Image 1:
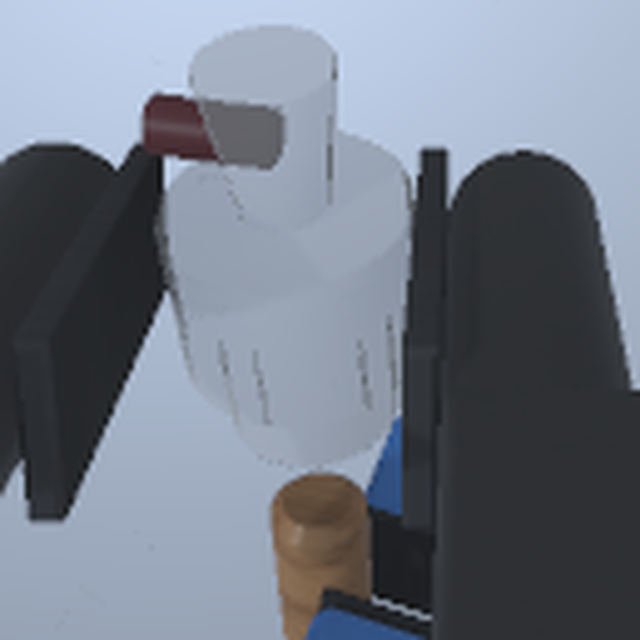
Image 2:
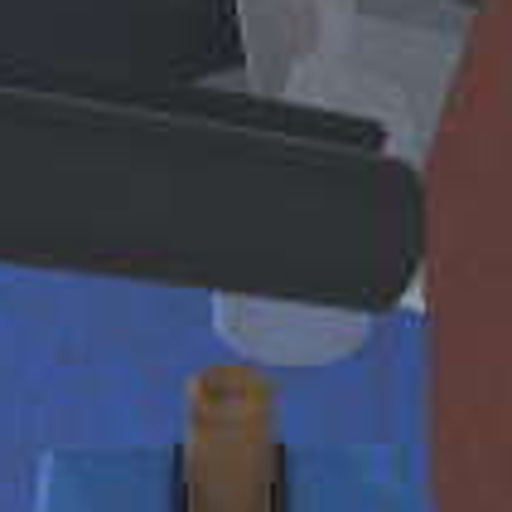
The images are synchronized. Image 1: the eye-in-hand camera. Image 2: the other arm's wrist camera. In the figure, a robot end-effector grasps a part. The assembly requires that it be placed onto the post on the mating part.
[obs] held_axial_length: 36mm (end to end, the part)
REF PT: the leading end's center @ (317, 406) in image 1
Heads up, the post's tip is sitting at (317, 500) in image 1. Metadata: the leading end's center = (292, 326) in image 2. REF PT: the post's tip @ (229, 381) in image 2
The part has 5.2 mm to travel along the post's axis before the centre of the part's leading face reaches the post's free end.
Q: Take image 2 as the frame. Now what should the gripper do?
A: Tilt the part's tail end 3° towards the camera, pivoting on its leading end. Move the part 6.1 mm left and 2.0 mm towards the camera. Then slide it straight on.
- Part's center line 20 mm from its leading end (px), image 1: (289, 234)
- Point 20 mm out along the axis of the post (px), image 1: (303, 335)
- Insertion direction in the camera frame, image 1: [-0.02, 0.77, 0.64]
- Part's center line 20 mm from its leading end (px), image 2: (294, 134)
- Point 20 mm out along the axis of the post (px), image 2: (229, 200)
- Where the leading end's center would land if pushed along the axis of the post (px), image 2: (291, 370)
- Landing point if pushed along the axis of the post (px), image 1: (320, 446)

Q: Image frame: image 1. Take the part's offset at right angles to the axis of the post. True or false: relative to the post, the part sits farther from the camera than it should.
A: True

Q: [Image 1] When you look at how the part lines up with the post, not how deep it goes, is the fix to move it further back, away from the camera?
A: No
